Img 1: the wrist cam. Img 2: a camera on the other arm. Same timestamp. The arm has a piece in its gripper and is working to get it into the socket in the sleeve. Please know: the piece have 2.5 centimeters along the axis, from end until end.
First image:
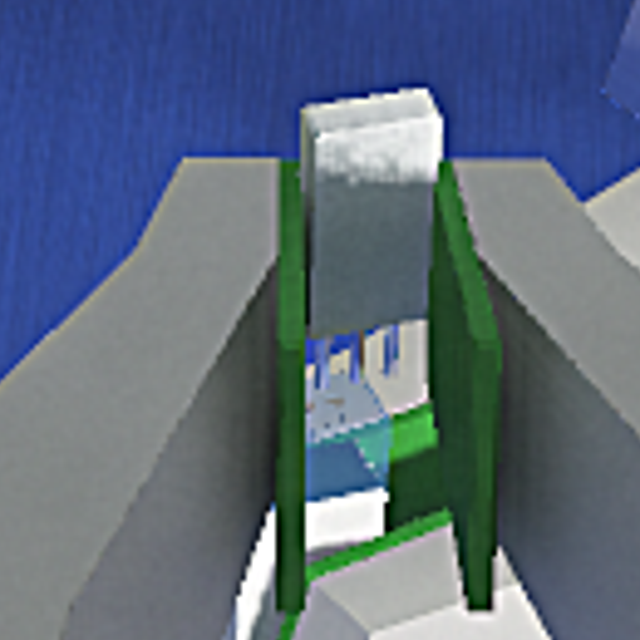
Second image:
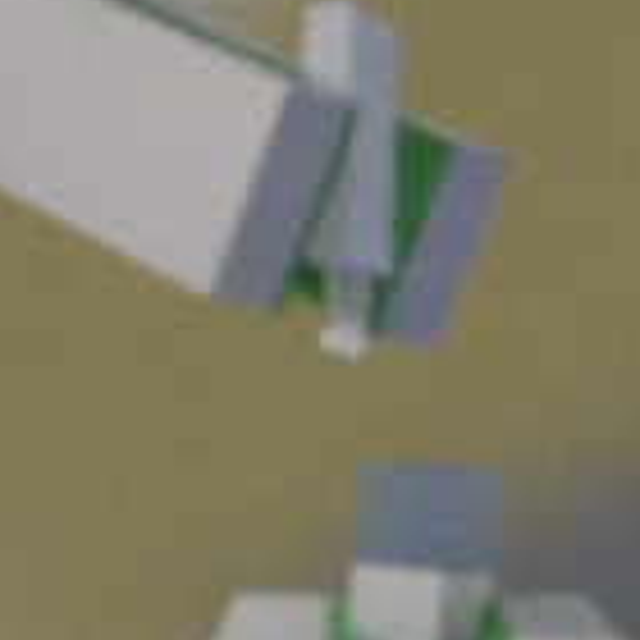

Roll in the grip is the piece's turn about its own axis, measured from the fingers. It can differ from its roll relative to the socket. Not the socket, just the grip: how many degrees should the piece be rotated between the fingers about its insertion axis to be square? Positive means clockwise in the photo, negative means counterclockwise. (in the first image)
16°
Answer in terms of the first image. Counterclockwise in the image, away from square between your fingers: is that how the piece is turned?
Yes
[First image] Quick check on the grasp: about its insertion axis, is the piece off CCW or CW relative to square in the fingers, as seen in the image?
CCW
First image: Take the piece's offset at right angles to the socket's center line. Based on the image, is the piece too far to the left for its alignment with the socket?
No
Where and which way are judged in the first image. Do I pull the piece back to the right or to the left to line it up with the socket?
left
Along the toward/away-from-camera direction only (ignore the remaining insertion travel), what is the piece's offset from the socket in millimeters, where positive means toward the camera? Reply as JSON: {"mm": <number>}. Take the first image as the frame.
{"mm": 6}
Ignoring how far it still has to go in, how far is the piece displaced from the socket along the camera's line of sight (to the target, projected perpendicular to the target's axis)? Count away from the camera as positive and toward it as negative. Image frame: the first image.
-6 mm
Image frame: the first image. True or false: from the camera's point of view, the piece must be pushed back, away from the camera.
True
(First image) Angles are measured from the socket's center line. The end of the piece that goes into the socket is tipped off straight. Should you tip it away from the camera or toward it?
toward
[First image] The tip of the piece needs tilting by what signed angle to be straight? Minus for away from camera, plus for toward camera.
+5°
